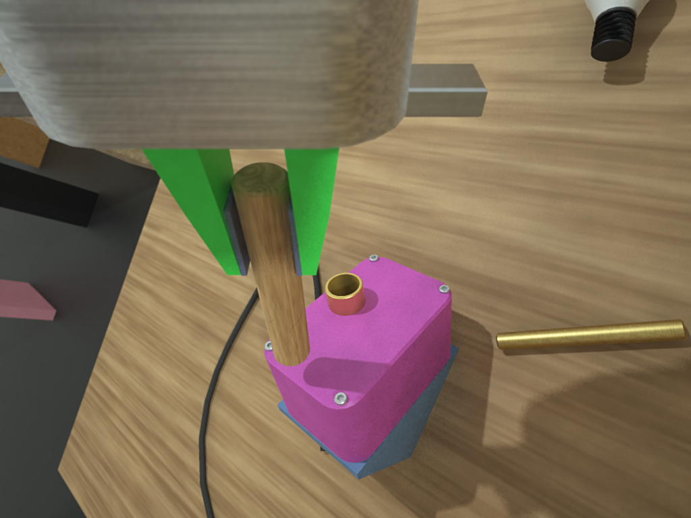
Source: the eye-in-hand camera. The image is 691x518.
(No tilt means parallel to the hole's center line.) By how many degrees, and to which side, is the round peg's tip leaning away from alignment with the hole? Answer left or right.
6.0 degrees, left

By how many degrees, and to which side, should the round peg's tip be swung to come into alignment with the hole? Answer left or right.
6.0 degrees, right

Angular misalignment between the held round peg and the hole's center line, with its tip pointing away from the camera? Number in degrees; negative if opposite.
10.0

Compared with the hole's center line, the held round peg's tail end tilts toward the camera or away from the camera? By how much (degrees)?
toward, 10.0°

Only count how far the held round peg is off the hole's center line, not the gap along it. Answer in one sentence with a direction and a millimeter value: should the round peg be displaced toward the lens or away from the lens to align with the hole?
It should be displaced 33 mm away from the lens.

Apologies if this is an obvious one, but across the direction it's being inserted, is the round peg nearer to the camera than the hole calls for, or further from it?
nearer
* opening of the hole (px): (343, 284)
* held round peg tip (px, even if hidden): (291, 350)
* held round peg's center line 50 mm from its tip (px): (276, 266)
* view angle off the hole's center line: 48.2°
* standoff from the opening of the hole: 0.3 cm
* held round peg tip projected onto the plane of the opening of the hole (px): (293, 355)
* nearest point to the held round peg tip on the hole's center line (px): (342, 280)
